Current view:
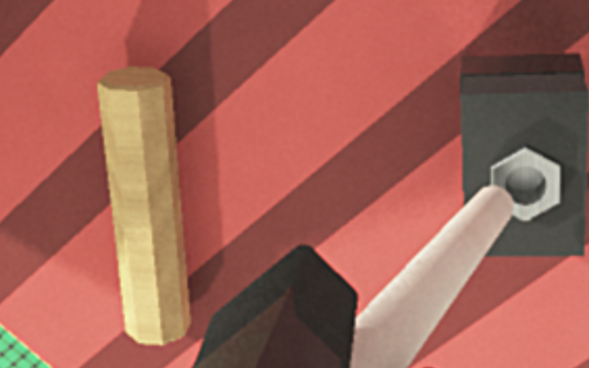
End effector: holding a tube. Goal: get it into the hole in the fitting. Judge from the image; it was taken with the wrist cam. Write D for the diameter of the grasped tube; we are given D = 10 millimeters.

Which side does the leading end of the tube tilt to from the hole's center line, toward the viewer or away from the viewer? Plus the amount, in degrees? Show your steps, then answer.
Leading end at [493, 206]
50 mm back along its center line: [456, 250]
If it were straight, that would be at [493, 291]
The difference has a component of 39.7 px toward the viewer
At about 4.6 px/mm, that's 39.7 / 4.6 = 8.6 mm
Its rear end leans asin(8.6 / 50) = 10° that way, so its leading end points away from the viewer
Answer: 10 degrees away
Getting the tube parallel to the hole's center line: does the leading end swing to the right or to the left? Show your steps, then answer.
Leading end at [493, 206]
50 mm back along its center line: [456, 250]
If it were straight, that would be at [493, 291]
The difference has a component of 34.3 px to the left
At about 5.03 px/mm, that's 34.3 / 5.03 = 6.8 mm
Its rear end leans asin(6.8 / 50) = 8° that way, so its leading end points to the right
Answer: Left
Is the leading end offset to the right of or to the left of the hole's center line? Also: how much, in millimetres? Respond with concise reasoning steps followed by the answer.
Leading end at [493, 206], hole at [525, 185]
Gap along the axis ≈ 11.4 mm
Pushed straight in, it lands at [493, 191]
Its miss has a component of 32.5 px to the left
Scale that way ≈ 3.93 px/mm
Offset = 32.5 / 3.93 = 8.3 mm
Answer: 8.3 mm left
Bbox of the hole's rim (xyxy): [504, 166, 546, 205]
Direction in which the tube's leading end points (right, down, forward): [0.23, -0.21, 0.95]
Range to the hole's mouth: 25.8 cm
